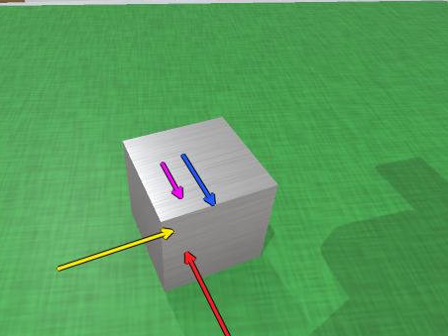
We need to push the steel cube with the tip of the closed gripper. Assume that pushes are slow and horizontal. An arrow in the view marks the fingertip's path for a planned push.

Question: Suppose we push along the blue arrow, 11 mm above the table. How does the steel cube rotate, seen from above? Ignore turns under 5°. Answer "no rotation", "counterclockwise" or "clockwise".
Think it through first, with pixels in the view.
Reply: The push goes from [183, 155] to [213, 203].
In the view, it goes mostly down.
The center of mass is at [194, 201]. Projected to the push's height, it's at [193, 219].
The push's line passes right of the center of mass.
Pushing down, right of the center of mass, turns it clockwise.
Answer: clockwise
